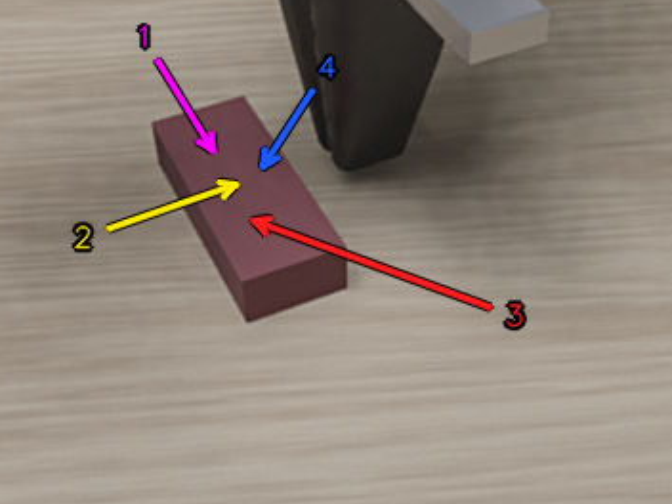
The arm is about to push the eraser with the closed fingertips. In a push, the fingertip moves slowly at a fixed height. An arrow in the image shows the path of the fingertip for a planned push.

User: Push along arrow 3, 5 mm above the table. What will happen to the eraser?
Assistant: It slides, and turns clockwise by about 35° (seen from above).
